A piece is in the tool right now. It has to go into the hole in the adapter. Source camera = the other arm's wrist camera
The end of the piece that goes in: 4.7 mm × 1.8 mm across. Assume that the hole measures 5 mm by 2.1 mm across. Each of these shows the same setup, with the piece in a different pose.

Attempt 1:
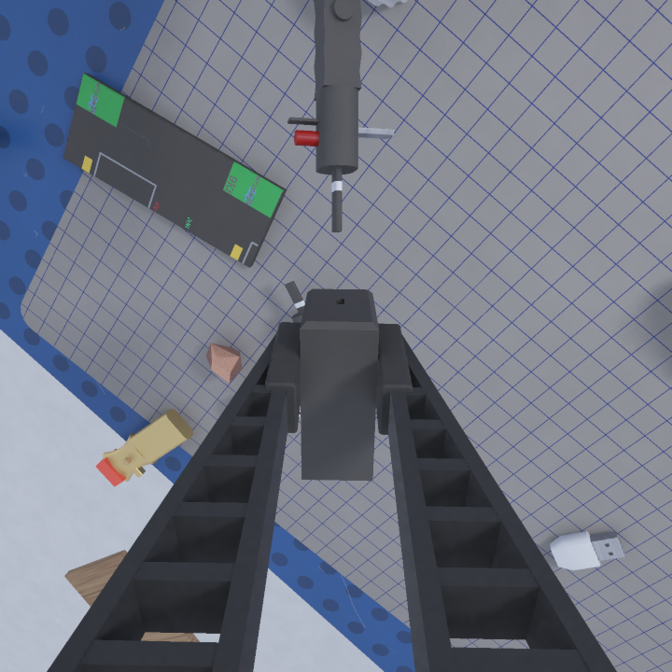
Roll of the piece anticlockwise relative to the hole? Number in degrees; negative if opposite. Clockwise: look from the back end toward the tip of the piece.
14
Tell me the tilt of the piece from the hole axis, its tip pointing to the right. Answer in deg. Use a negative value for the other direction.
1
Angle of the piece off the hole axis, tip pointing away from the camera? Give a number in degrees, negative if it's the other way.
-15
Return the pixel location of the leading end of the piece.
[336, 231]
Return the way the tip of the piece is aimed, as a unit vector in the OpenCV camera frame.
[0.00, 0.99, 0.11]

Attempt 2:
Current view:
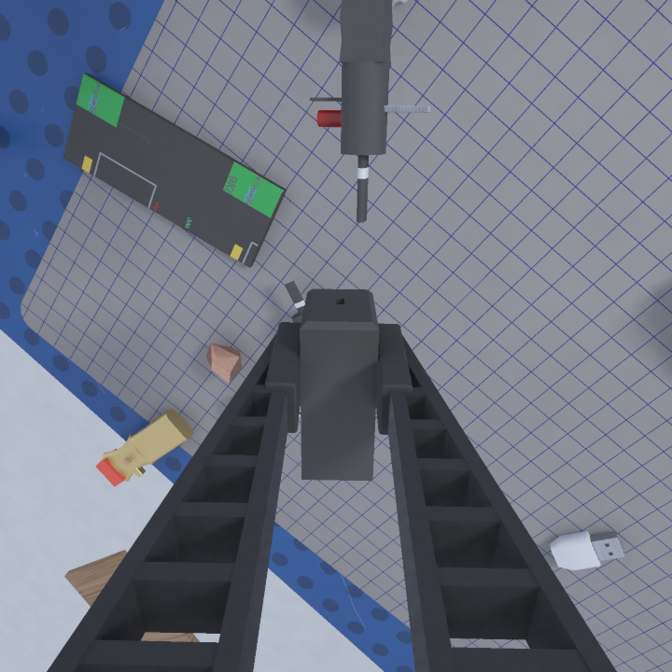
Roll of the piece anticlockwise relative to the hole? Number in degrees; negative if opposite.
-12
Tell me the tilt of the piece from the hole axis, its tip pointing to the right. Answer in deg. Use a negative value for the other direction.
0
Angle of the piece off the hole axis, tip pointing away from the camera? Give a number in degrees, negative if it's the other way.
0
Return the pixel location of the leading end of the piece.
[361, 220]
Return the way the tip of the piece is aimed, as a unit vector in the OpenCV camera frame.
[-0.01, 0.93, 0.36]

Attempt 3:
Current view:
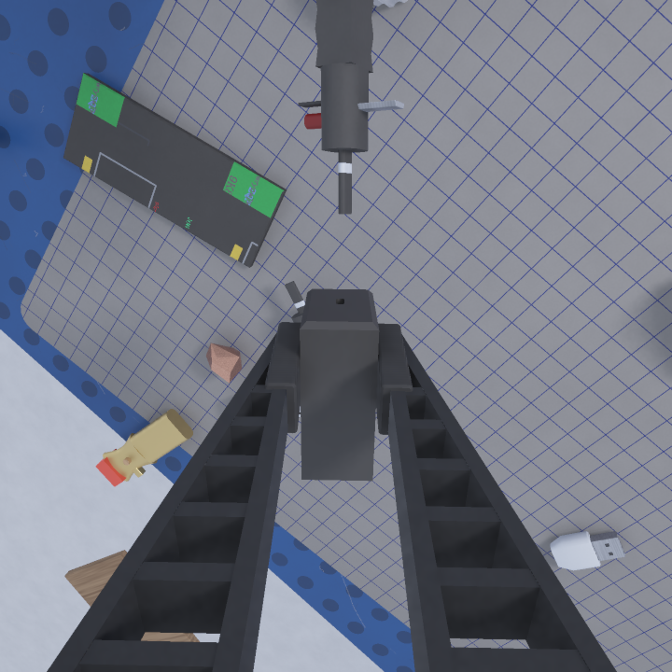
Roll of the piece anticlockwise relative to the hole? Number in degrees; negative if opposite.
-27
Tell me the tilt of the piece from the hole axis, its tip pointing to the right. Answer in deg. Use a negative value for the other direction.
1
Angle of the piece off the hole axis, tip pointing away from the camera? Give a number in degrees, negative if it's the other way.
-8
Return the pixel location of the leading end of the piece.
[345, 214]
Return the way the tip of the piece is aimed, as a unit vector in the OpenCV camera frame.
[0.01, 0.97, 0.23]
